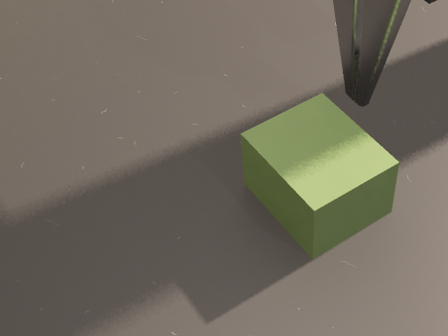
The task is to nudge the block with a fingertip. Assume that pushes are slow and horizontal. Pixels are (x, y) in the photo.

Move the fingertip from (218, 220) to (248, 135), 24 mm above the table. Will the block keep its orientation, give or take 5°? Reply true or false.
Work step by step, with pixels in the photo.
In the photo, it goes mostly up.
The center of mass is at (317, 173). Projected to the push's height, it's at (317, 167).
The push's line passes left of the center of mass.
Pushing up, left of the center of mass, turns it clockwise.
Answer: false
